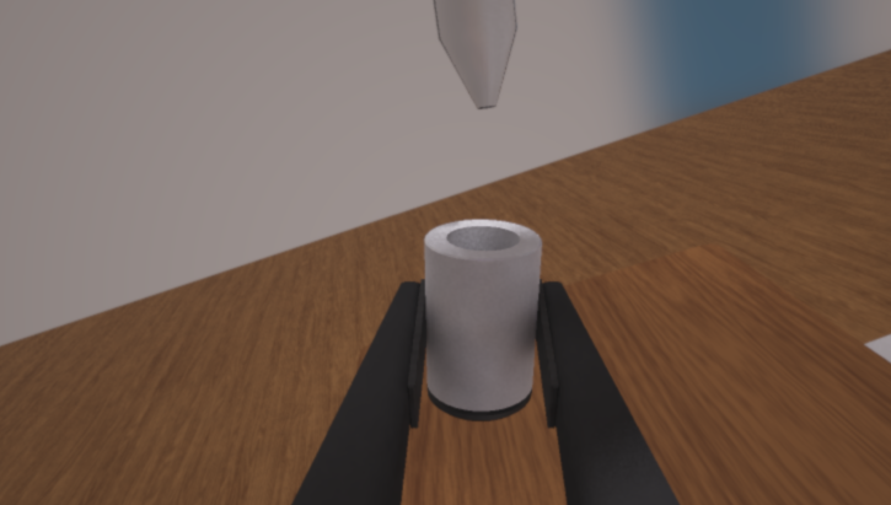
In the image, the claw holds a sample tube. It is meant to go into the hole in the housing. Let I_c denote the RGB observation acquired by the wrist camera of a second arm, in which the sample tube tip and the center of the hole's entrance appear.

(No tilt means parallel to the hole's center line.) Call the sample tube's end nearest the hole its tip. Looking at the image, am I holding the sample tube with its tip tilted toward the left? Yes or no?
No

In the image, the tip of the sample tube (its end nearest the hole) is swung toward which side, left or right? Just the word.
right
